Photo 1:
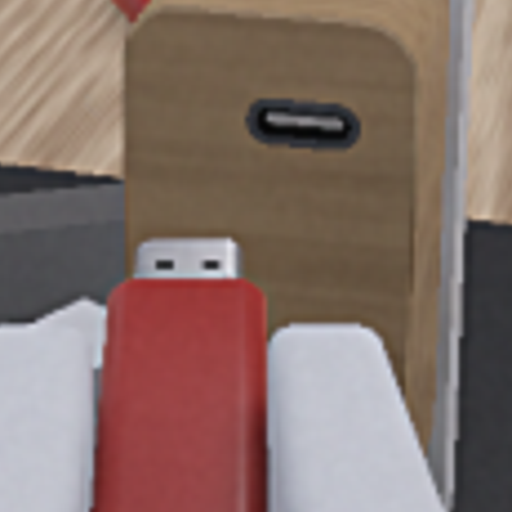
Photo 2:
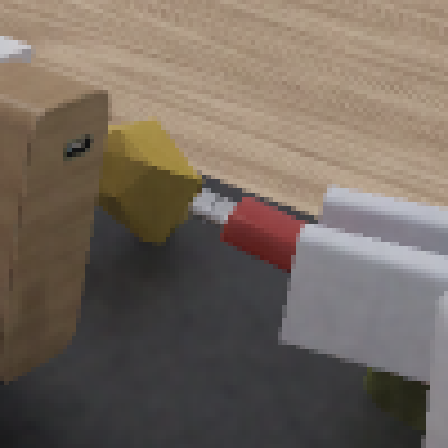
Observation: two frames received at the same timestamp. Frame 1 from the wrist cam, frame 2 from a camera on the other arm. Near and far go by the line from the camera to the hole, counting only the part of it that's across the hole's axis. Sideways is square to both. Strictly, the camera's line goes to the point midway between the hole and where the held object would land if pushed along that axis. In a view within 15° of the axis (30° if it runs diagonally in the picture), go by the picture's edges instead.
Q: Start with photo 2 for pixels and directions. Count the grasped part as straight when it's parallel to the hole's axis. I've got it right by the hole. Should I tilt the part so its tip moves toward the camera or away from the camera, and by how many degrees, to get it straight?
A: Tip away from the camera, 15°
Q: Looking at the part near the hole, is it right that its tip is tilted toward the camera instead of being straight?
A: Yes
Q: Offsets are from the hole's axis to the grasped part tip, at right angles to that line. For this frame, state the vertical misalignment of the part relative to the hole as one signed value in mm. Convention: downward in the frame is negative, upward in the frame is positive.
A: -2 mm
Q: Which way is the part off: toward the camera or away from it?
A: Toward the camera, 3 mm.
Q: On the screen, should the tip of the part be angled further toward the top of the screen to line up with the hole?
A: No
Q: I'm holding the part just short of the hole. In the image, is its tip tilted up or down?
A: Up
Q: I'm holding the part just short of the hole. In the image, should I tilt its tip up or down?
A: Down
